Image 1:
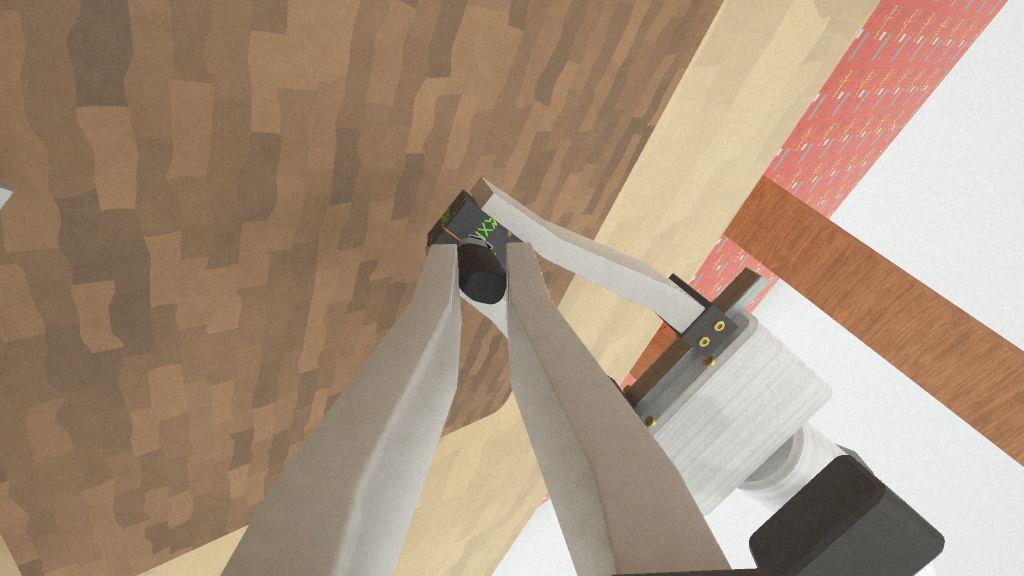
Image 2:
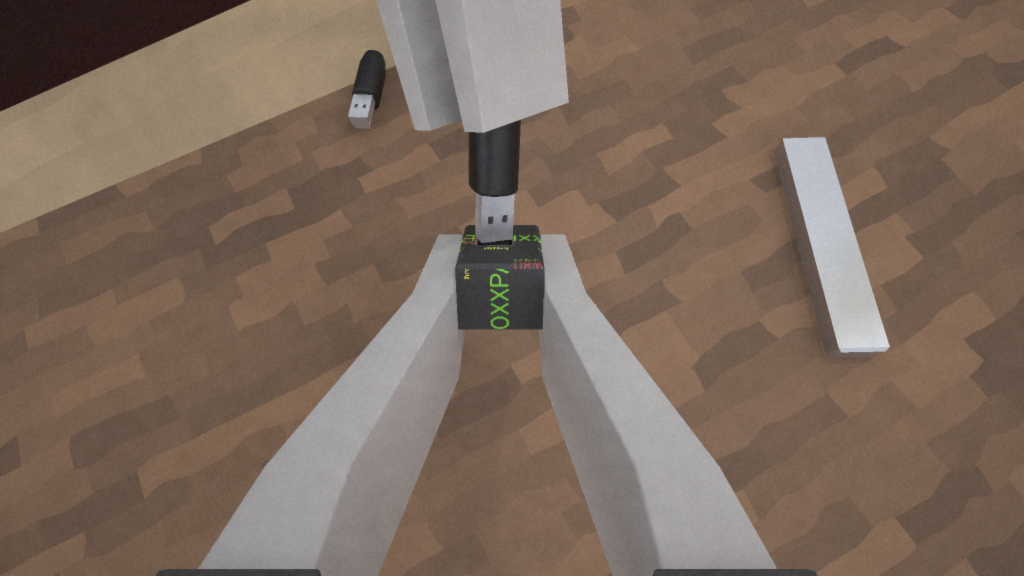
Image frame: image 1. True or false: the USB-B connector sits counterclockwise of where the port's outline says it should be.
True.
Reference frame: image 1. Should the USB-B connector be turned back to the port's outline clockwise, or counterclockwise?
clockwise
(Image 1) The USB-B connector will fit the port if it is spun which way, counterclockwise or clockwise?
clockwise
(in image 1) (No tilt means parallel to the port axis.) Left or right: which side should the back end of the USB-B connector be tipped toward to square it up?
Left
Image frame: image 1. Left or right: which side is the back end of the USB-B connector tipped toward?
Right
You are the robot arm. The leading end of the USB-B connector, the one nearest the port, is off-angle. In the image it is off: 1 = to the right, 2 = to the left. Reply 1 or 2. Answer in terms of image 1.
2
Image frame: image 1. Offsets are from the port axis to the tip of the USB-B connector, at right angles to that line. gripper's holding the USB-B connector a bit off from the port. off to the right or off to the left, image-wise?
to the left
